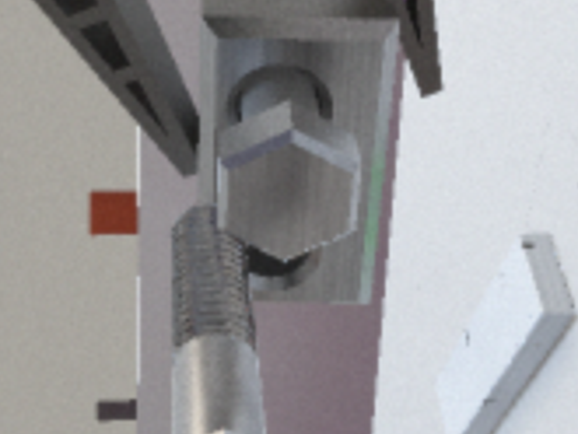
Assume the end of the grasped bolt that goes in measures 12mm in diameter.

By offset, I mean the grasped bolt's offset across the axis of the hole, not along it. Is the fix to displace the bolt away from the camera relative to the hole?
Yes

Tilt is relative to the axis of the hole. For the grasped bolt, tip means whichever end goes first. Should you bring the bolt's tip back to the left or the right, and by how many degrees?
The right, 2°

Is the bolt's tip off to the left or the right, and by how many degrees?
The left, 2°

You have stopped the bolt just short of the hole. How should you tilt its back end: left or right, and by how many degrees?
Left, 2°

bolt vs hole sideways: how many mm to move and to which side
10.1 mm, right
